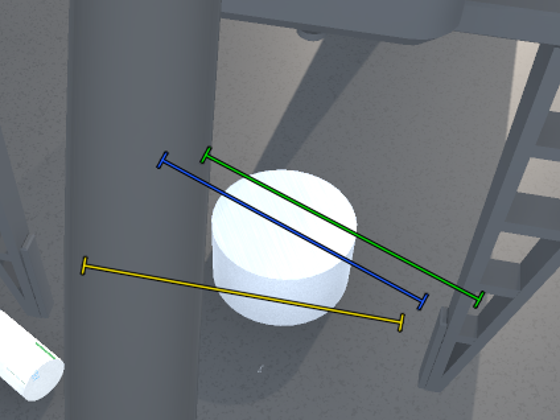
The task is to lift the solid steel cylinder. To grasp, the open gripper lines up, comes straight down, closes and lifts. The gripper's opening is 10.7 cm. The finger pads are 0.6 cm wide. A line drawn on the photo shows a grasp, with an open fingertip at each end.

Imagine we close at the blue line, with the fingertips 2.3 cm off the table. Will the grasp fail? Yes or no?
No
